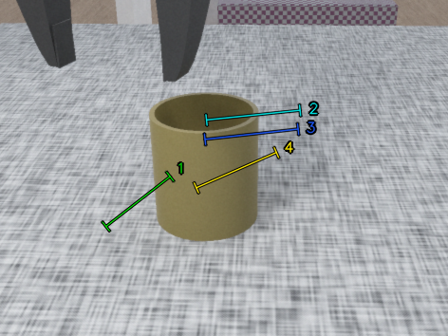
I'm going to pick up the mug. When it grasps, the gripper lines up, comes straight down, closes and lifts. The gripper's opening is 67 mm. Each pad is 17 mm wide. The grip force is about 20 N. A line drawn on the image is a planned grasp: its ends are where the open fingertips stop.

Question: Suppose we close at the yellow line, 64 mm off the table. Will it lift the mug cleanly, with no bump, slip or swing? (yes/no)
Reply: no
